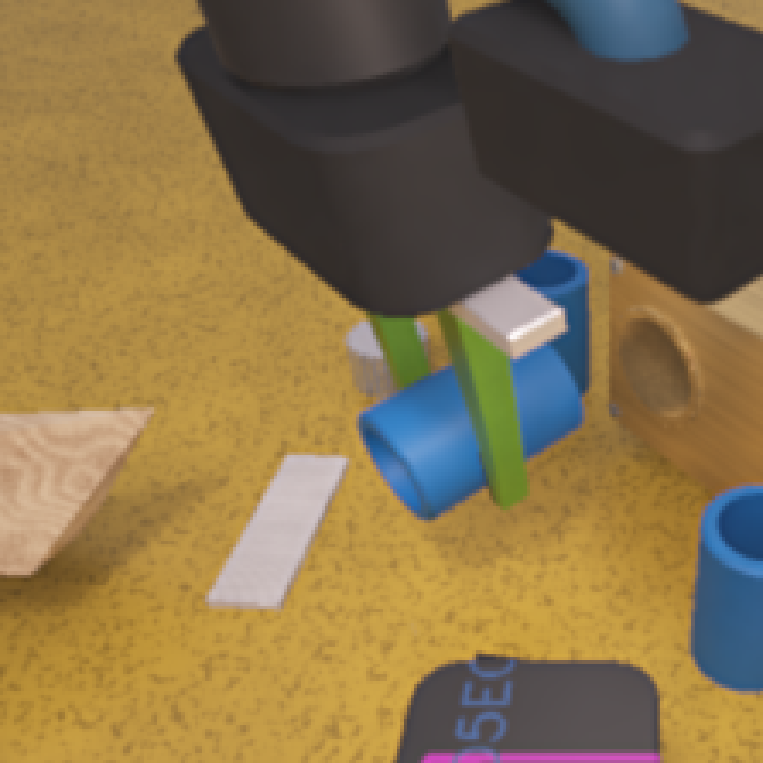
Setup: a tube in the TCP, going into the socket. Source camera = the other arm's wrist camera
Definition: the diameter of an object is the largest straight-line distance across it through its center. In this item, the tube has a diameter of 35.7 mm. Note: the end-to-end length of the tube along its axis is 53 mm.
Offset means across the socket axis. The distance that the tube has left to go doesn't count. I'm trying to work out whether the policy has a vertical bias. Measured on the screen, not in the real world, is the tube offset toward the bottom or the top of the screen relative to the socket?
Top

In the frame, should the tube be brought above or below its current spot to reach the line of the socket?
Below

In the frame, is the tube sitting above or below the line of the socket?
Above

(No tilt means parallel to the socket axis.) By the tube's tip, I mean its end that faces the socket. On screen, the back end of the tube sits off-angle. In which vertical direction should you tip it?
Up

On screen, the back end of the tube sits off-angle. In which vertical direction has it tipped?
Down

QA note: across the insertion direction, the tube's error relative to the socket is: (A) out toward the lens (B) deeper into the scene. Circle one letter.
A

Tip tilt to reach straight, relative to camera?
5° away from the camera.

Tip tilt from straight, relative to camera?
5° toward the camera.
